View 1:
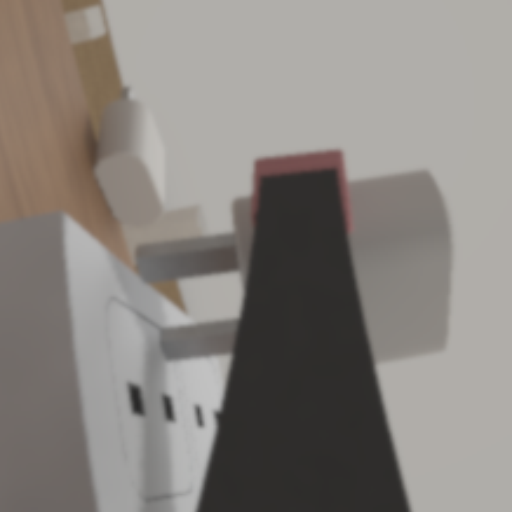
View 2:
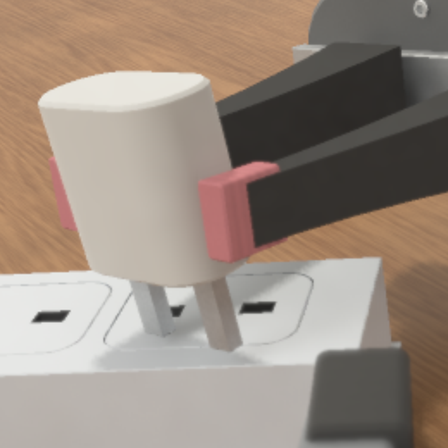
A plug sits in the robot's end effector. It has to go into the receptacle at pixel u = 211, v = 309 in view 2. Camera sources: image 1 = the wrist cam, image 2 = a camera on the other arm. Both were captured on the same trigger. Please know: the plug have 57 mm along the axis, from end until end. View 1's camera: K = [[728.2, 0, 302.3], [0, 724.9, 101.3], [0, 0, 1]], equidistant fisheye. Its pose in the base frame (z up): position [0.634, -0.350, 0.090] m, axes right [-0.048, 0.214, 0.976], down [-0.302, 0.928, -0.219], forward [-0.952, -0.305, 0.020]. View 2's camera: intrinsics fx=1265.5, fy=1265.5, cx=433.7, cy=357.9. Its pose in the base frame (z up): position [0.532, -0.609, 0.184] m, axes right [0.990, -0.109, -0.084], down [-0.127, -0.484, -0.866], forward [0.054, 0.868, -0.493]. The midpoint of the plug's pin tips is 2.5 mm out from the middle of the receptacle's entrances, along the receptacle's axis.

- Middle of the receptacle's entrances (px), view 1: (153, 404)
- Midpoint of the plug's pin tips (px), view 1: (150, 307)
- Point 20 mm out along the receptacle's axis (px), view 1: (257, 386)
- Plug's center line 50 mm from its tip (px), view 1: (404, 269)
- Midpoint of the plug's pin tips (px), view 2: (193, 339)
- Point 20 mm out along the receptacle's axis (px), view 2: (196, 231)
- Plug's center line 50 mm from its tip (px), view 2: (130, 120)
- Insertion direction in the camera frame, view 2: [0.08, 0.87, 0.49]
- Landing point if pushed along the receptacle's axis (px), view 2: (195, 349)
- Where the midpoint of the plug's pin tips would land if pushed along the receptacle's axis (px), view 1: (138, 309)
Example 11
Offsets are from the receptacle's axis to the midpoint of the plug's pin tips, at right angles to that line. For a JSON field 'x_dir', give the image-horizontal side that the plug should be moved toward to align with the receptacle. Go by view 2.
right
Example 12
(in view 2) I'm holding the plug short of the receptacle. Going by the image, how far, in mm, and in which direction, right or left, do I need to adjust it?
5.3 mm, right
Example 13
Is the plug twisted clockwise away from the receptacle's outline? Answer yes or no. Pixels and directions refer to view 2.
Yes
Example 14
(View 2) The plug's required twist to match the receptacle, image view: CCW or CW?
CCW
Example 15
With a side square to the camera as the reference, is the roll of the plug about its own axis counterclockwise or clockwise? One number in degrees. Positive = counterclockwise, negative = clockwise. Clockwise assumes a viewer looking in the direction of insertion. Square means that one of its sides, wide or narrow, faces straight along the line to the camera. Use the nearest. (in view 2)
36
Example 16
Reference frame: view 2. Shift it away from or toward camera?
Away
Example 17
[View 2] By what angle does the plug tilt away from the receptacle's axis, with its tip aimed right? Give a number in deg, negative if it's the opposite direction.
4
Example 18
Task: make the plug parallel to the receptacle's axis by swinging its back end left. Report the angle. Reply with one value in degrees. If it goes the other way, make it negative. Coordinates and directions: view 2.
-4
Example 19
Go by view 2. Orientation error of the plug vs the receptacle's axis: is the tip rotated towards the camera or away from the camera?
Towards
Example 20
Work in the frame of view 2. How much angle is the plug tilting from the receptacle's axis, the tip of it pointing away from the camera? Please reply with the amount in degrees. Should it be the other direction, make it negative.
-4
